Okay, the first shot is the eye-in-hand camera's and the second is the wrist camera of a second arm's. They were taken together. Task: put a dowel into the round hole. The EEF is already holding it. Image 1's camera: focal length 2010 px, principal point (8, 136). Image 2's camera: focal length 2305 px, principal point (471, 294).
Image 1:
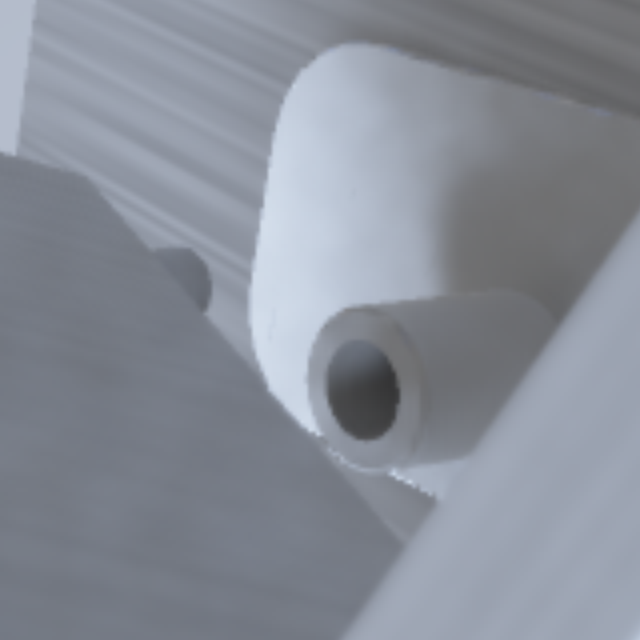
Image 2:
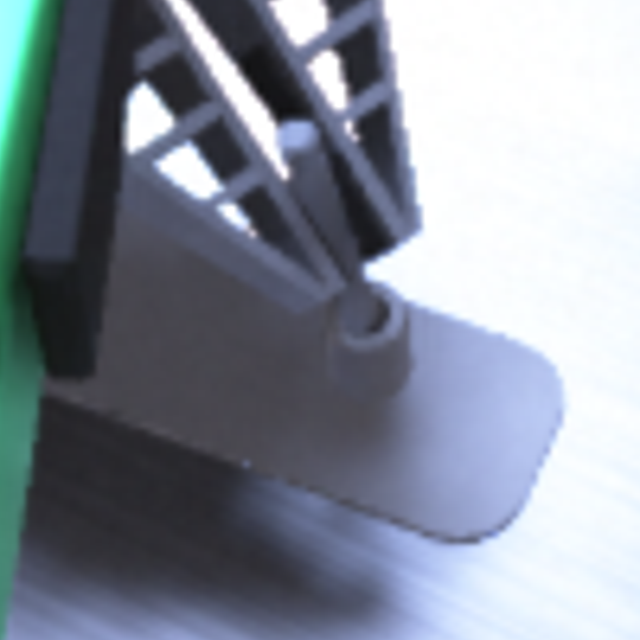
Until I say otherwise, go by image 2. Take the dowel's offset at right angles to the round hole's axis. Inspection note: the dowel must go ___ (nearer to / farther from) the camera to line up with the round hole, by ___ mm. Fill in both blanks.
Farther from, 7.8 mm
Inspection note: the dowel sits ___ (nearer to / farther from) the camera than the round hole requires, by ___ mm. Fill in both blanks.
Nearer to, 7.8 mm
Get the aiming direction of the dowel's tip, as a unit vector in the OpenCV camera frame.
[0.16, 0.55, 0.82]
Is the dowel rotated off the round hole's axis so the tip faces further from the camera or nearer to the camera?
Nearer
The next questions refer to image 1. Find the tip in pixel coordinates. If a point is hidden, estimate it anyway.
(187, 283)
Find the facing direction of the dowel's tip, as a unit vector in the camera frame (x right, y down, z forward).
[0.71, -0.07, 0.70]
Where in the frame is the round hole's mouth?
(361, 390)
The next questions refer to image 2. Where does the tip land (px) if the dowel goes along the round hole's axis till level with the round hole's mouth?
(367, 368)
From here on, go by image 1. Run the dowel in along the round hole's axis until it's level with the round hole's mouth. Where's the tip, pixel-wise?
(340, 268)
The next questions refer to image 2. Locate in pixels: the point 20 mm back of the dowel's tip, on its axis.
(326, 221)
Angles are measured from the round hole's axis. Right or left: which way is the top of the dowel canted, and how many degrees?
Left, 7.6 degrees
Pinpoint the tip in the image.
(361, 317)
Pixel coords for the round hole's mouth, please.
(364, 313)
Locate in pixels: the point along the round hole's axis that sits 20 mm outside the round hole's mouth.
(355, 230)
